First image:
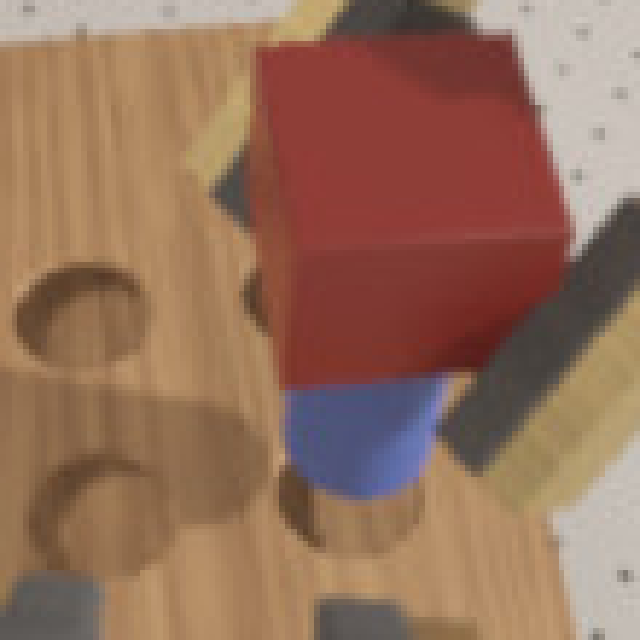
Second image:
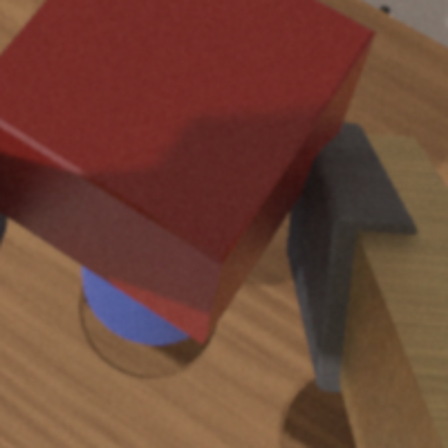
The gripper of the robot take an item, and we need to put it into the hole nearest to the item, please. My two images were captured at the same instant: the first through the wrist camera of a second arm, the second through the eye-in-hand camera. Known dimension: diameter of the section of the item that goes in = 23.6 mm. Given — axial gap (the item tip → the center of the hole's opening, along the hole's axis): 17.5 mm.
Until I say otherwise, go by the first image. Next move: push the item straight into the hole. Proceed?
Yes. It's lined up and straight, so push it straight in.
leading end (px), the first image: (357, 434)
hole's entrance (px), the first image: (347, 489)
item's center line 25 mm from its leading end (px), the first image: (373, 343)
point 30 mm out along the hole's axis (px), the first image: (364, 390)
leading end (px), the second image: (154, 273)
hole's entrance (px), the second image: (151, 306)
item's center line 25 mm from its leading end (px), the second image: (160, 216)
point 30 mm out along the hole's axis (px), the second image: (157, 245)
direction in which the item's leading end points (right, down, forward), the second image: [-0.04, 0.48, 0.87]
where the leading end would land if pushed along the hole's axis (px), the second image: (151, 306)
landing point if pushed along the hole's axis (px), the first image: (347, 489)
